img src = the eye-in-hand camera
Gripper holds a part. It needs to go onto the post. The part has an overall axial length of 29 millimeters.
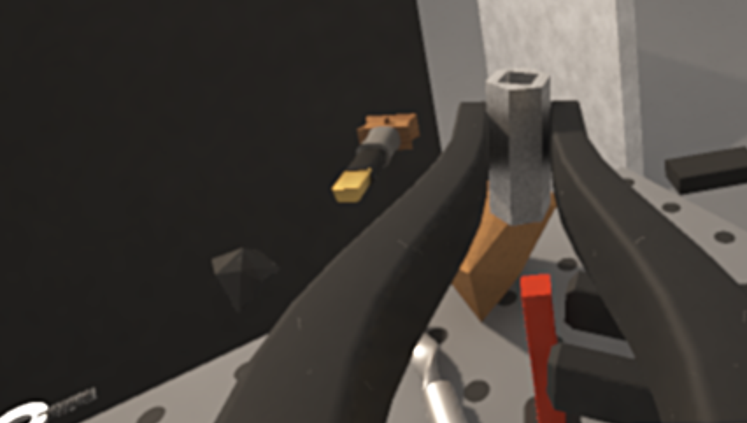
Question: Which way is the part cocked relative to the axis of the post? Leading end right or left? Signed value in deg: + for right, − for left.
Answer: -6
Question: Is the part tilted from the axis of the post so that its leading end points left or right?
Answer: left
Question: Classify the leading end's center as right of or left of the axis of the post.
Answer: left
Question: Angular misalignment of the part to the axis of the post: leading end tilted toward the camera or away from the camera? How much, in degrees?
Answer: 0°
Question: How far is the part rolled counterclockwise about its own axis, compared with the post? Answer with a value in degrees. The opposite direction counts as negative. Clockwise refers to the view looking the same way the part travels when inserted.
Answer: -17
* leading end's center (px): [520, 209]
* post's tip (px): [535, 285]
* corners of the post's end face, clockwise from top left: [521, 276], [549, 274], [551, 293], [521, 296]
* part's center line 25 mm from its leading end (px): [518, 97]
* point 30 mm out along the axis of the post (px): [520, 162]
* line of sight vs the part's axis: 58°
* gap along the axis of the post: 1.92 cm
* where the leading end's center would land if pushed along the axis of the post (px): [530, 286]
